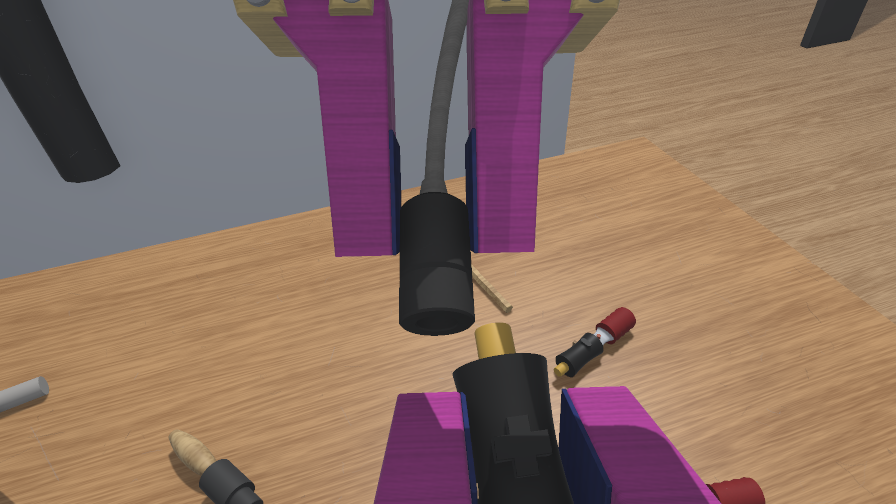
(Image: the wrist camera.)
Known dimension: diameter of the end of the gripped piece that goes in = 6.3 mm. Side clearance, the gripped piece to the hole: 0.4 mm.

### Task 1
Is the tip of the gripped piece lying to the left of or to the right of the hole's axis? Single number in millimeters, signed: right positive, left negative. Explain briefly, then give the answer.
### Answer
Tip at (492, 329), hole at (437, 324)
Gap along the axis ≈ 1.9 mm
Pushed straight in, it lands at (491, 318)
Its miss has a component of 54.6 px right
Scale that way ≈ 5.79 px/mm
Offset = 54.6 / 5.79 = 9.4 mm
Answer: +9.4
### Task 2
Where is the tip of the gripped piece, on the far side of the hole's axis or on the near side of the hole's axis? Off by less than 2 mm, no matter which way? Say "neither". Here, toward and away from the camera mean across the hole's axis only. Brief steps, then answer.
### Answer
Tip at (492, 329), hole at (437, 324)
Gap along the axis ≈ 1.9 mm
Pushed straight in, it lands at (491, 318)
Its miss has a component of 2.7 px to the near side
Scale that way ≈ 2.03 px/mm
Offset = 2.7 / 2.03 = 1.3 mm
Answer: neither
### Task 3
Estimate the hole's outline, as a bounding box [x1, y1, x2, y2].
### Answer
[416, 316, 457, 330]
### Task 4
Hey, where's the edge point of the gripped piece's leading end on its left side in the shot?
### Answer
(474, 331)
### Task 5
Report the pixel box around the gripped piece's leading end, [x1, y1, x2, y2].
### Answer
[474, 322, 510, 335]
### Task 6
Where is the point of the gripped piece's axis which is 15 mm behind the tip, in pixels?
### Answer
(508, 419)
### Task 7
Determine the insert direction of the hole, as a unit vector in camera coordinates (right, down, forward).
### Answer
[-0.04, -0.88, 0.47]
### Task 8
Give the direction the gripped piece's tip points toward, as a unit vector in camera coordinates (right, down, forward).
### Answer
[-0.13, -0.87, 0.47]
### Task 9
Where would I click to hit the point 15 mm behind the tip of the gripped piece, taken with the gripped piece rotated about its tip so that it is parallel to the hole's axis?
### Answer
(499, 420)
